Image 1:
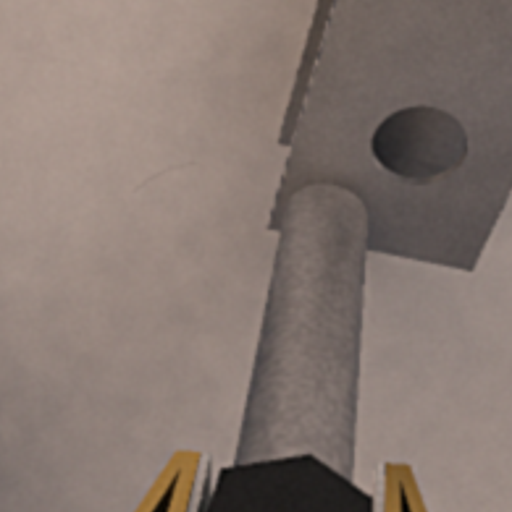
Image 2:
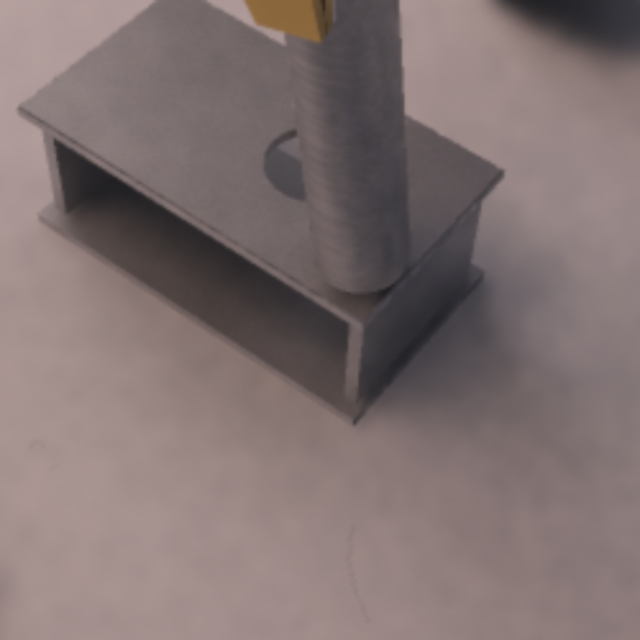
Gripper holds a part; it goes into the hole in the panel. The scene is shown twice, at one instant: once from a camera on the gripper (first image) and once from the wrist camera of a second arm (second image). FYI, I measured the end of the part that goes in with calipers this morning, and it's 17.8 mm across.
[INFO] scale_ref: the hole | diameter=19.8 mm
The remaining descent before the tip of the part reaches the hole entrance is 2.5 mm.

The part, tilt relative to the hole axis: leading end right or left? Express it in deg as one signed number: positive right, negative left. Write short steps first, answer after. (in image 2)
Leading end at (362, 254)
50 mm back along its center line: (344, 55)
If it were straight, that would be at (380, 55)
The difference has a component of 35.5 px left
At about 6.44 px/mm, that's 35.5 / 6.44 = 5.5 mm
Its rear end leans asin(5.5 / 50) = 6° that way, so its leading end points right
So: +6
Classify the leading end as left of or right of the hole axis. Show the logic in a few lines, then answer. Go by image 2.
Leading end at (362, 254), hole at (314, 163)
Gap along the axis ≈ 2.5 mm
Pushed straight in, it lands at (362, 262)
Its miss has a component of 54.0 px right
Scale that way ≈ 5.28 px/mm
Offset = 54.0 / 5.28 = 10.2 mm
So: right
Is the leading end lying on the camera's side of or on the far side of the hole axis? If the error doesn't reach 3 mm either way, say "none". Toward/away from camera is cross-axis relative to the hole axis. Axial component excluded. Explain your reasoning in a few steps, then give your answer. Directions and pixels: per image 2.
Image 2: leading end at (362, 254), hole at (314, 163)
Image 1: leading end at (325, 219), hole at (419, 147)
Let g be the gap along the axis, d the offset away from image 2's camera, and s the offset to the right in image 2
s ≈ 10.2 mm
In image 2 it looks -16.1 mm out along the axis: 0.67 g + 0.74 d - 0.02 s = -16.1
In image 1 it looks -21.1 mm across the axis (right is positive): 0.98 d + 0.2 s = -21.1
Solving: g = 2.4 mm, d = -23.6 mm
So: camera's side
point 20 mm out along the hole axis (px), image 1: (425, 208)
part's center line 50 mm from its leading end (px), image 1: (304, 385)
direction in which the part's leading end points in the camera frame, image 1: [-0.02, -0.53, 0.85]
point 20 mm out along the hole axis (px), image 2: (317, 90)
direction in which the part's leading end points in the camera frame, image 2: [0.02, 0.61, 0.79]
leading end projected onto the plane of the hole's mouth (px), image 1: (326, 212)
